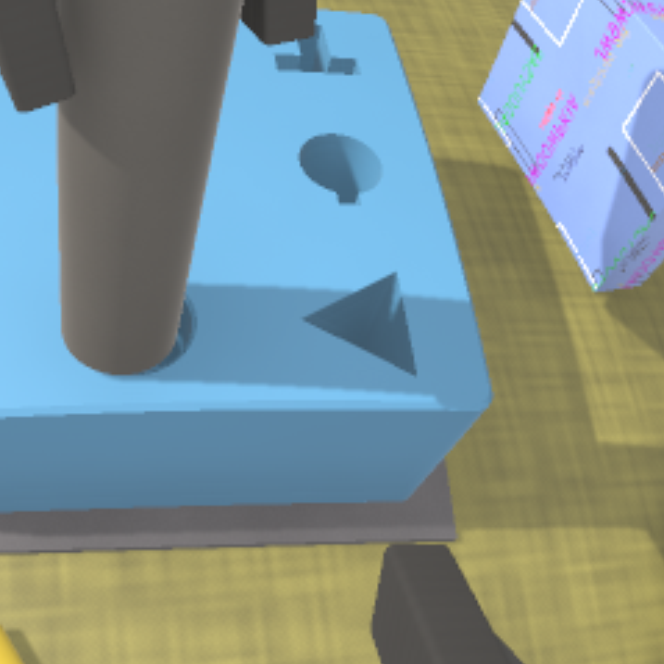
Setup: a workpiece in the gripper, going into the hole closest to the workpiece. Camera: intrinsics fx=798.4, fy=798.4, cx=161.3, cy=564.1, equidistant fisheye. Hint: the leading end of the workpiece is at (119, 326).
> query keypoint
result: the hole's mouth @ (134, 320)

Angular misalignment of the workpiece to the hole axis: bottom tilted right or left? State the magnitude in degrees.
left, 5°
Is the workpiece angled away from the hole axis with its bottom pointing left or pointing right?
left
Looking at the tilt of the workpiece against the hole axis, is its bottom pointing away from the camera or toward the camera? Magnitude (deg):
toward, 3°
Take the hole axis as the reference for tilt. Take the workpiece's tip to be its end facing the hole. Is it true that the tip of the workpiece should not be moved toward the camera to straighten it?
Yes
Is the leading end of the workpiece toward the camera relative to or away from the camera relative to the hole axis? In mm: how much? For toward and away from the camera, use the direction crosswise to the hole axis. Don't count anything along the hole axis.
toward, 2 mm
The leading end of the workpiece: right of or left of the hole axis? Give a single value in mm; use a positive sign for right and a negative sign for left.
-3
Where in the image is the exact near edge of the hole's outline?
(137, 370)
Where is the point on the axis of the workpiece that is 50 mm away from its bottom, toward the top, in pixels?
(132, 167)
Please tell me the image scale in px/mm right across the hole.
4.4
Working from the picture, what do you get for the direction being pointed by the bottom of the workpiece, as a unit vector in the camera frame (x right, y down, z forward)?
[-0.09, 0.31, 0.95]
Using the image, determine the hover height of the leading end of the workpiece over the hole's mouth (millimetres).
1 mm
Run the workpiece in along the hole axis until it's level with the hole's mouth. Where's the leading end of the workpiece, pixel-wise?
(119, 329)
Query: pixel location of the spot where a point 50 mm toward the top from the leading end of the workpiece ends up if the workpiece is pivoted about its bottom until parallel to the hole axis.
(109, 178)
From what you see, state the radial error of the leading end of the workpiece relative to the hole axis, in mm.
4 mm
